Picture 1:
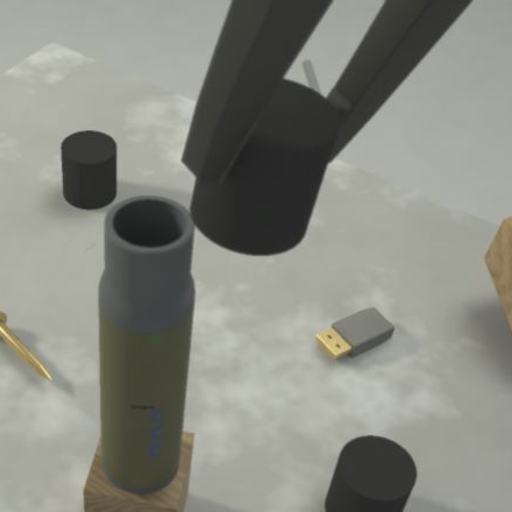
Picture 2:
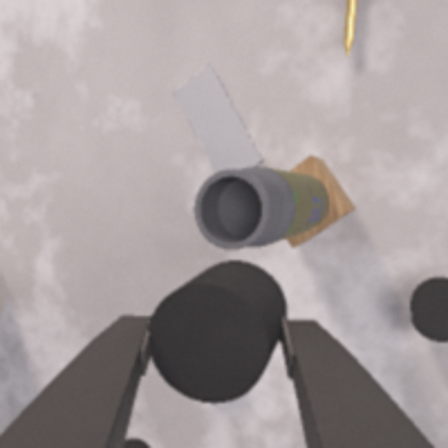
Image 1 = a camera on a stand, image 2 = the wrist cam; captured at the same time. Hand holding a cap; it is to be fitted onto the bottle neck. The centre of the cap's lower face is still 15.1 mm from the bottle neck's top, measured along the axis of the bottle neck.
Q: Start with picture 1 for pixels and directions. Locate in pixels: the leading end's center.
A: (248, 217)
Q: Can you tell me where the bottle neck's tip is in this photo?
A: (149, 222)
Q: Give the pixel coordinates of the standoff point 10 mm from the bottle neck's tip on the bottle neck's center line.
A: (150, 192)
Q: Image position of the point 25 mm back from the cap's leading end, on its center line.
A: (271, 127)
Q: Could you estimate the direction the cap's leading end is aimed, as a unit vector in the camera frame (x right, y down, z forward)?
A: [-0.11, 0.68, 0.72]
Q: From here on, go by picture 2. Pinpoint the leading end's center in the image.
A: (237, 310)
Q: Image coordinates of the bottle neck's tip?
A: (230, 210)
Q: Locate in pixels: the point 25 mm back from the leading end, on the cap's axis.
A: (211, 339)
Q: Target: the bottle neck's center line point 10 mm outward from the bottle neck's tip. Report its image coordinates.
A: (218, 211)
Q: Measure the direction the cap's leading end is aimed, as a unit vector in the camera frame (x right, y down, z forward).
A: [0.29, -0.27, 0.92]
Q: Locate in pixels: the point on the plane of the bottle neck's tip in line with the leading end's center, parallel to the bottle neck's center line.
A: (252, 299)
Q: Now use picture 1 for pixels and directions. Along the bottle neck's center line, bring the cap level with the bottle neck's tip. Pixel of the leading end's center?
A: (241, 264)
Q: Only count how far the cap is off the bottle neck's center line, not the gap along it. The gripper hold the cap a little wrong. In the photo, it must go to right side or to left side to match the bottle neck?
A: Left side
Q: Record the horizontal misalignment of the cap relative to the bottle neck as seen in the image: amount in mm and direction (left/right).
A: 24.3 mm right
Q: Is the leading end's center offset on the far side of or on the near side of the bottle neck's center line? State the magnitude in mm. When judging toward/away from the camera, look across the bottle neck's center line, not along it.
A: near side, 12.8 mm
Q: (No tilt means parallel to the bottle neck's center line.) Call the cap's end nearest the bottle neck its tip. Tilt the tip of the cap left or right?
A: Right
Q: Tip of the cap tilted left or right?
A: Left
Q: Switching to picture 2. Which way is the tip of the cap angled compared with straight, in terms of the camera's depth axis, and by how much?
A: Away from the camera, 3°
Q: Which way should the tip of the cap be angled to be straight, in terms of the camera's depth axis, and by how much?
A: Toward the camera, 3°
